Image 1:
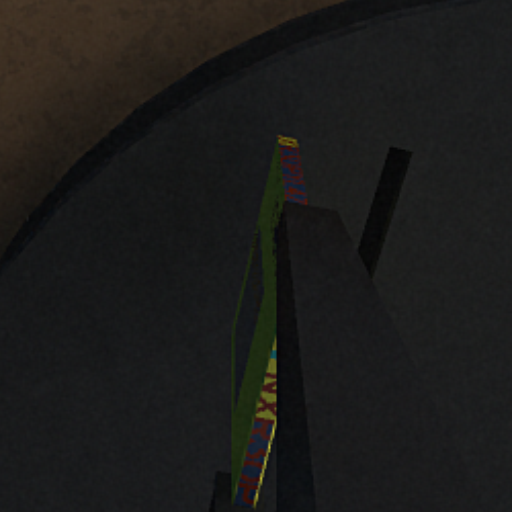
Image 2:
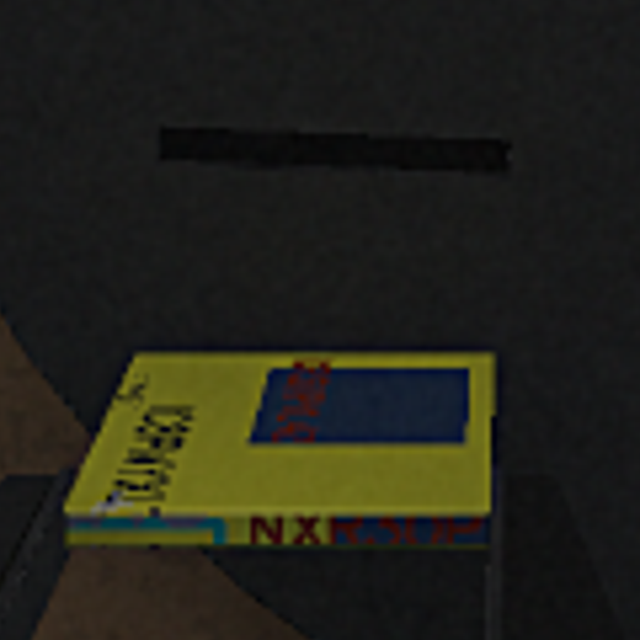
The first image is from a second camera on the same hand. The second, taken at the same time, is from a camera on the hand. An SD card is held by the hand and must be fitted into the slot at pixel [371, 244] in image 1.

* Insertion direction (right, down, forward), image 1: [0.00, -0.29, 0.96]
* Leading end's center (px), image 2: [314, 369]
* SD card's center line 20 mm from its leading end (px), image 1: [268, 321]
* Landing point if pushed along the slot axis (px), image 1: [262, 216]
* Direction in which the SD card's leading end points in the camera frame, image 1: [0.00, -0.29, 0.96]

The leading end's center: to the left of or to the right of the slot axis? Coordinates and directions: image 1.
Left

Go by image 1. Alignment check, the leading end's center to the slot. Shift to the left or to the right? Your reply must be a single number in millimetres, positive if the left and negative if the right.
-12
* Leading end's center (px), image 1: [263, 236]
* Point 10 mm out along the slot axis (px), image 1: [382, 282]

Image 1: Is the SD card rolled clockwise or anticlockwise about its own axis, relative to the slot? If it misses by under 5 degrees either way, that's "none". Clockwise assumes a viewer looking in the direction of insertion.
none
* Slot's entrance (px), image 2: [332, 153]
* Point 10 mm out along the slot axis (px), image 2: [323, 184]
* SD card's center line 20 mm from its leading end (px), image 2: [292, 462]
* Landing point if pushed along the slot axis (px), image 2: [320, 346]

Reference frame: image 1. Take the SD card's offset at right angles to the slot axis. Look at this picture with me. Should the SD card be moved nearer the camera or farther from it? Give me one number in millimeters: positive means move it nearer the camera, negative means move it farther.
-6 mm

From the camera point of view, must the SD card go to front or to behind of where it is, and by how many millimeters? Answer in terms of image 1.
To behind, 6 mm
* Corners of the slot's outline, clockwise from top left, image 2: [155, 126], [511, 140], [509, 180], [153, 166]
